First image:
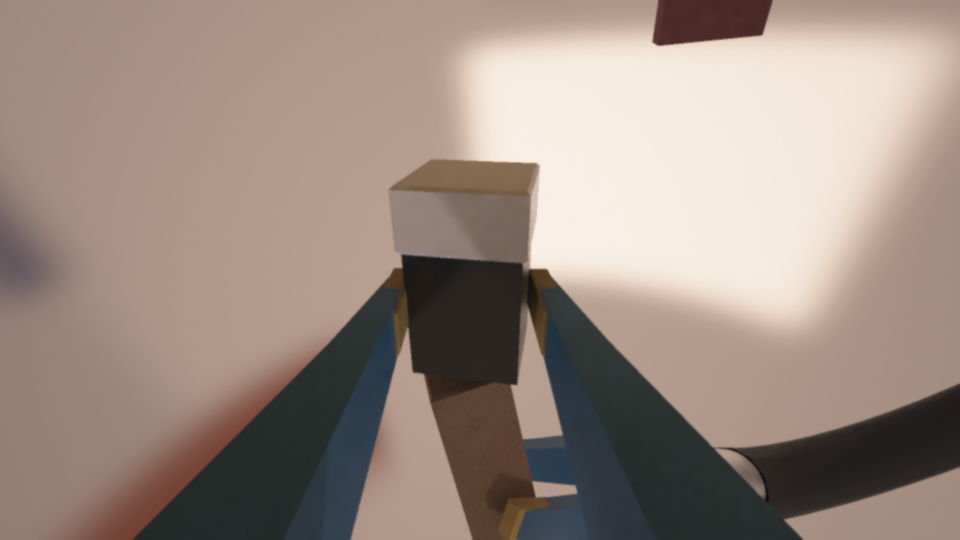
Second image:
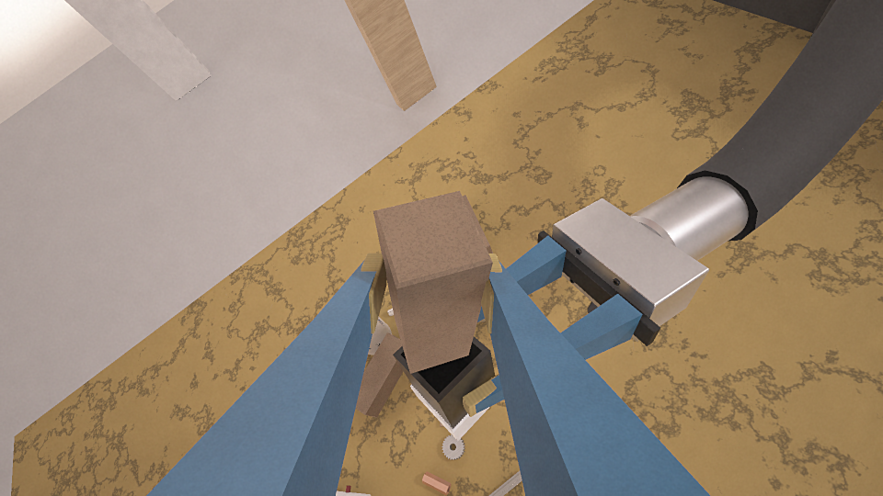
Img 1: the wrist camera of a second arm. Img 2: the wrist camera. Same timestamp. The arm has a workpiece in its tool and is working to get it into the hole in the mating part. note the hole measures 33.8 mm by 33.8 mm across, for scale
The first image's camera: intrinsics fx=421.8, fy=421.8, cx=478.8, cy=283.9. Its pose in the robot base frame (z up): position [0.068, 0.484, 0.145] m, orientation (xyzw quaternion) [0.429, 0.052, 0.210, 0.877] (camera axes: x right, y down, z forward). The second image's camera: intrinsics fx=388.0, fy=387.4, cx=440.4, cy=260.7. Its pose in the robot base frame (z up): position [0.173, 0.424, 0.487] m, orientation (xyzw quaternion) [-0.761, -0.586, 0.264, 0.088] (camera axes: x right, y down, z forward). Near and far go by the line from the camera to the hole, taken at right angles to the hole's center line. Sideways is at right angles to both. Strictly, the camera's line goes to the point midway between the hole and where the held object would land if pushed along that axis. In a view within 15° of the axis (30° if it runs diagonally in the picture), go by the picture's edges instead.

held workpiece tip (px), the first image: [461, 367]
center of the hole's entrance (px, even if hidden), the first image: [474, 347]
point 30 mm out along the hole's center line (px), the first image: [475, 402]
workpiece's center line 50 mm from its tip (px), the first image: [485, 456]
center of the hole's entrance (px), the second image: [440, 352]
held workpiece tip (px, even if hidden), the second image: [430, 337]
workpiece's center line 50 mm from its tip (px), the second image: [430, 297]
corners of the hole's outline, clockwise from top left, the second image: [400, 354], [442, 316], [482, 350], [438, 394]
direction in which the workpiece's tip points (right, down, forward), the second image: [-0.02, 0.52, 0.85]
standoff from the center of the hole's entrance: 11 mm
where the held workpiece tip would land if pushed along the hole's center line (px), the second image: [434, 346]
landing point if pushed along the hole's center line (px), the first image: [460, 346]
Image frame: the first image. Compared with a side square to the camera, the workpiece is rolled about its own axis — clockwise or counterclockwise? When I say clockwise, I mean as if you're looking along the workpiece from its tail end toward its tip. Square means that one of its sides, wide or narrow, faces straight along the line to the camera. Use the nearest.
clockwise
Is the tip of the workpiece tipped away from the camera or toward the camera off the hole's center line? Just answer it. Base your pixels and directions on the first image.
away
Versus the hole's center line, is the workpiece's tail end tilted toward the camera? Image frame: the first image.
yes
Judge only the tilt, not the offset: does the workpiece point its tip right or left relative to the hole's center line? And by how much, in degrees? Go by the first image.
left, 11.7°
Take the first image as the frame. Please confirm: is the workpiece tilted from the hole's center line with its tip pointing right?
no
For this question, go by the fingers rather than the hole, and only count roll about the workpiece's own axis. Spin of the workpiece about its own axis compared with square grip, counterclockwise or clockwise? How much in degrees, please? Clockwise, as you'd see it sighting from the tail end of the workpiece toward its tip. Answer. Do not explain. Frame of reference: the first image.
counterclockwise, 17.6°
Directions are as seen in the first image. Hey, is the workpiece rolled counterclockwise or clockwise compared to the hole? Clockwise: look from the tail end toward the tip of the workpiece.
clockwise
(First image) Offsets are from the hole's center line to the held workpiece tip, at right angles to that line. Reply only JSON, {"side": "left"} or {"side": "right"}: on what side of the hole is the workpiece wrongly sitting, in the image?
{"side": "left"}
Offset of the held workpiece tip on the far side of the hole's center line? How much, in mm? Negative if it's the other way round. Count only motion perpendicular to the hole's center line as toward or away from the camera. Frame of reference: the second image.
5
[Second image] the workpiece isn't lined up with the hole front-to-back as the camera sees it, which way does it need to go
forward, toward the camera
